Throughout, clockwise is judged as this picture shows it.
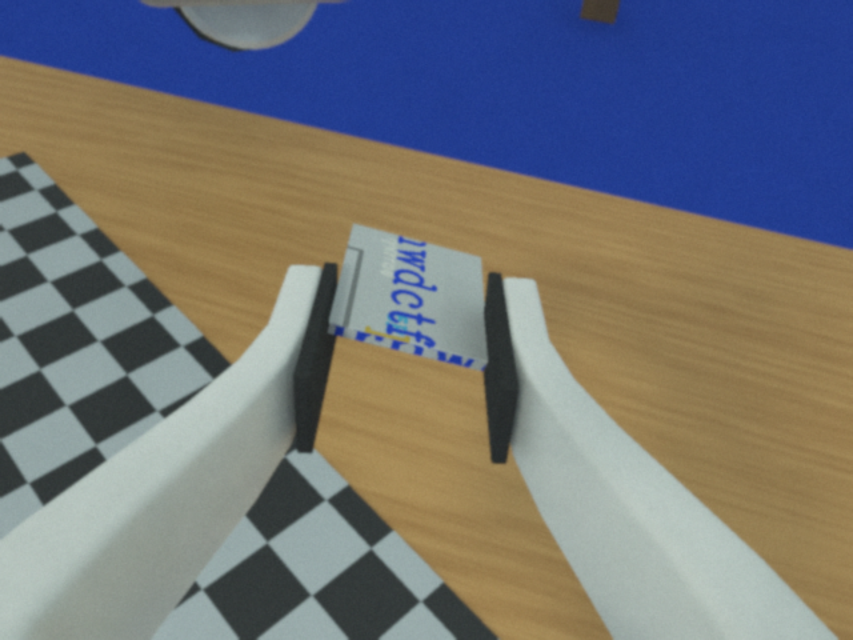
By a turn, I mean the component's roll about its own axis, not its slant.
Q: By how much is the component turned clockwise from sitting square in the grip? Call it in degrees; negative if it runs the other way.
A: 12

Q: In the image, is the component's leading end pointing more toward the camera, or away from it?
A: Away

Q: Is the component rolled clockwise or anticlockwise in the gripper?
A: Clockwise
